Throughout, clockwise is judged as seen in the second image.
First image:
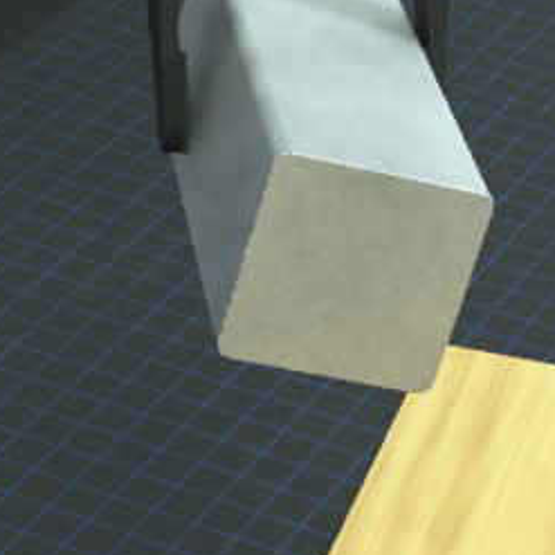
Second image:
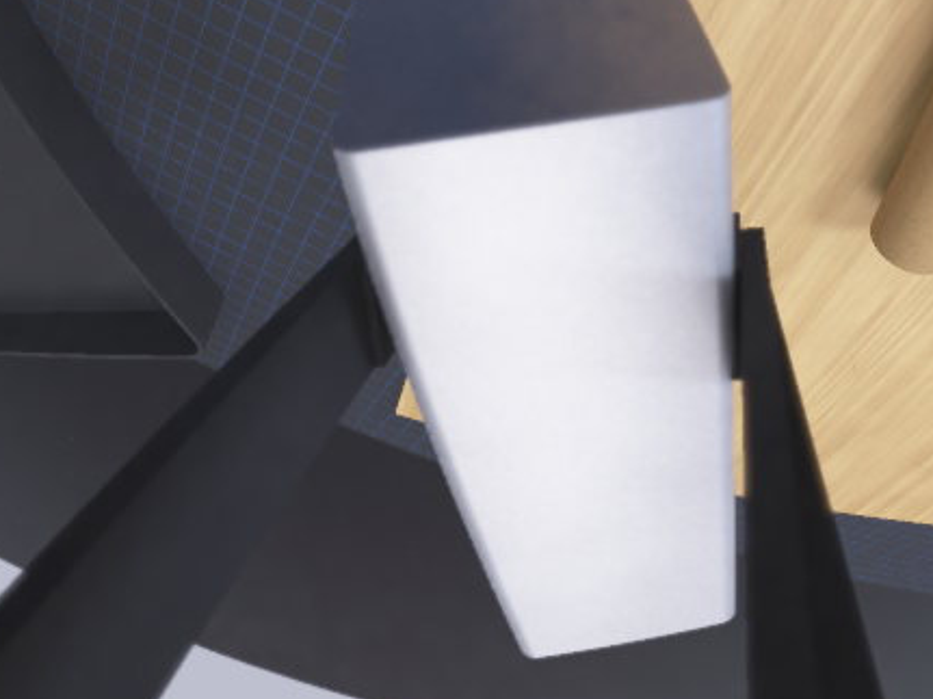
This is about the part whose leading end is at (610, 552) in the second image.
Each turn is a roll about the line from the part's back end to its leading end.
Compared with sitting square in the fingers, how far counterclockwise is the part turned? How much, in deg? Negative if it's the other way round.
+14.9
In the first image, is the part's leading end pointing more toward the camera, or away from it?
Toward
